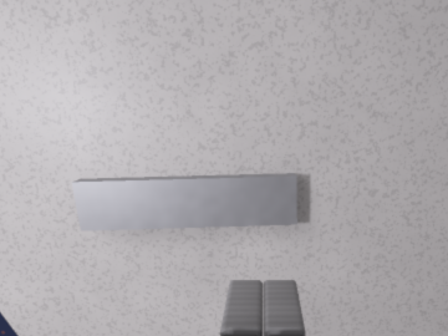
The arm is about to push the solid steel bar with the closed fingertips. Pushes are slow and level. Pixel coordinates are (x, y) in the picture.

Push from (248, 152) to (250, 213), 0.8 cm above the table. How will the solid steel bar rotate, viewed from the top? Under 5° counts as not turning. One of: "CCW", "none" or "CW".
CW
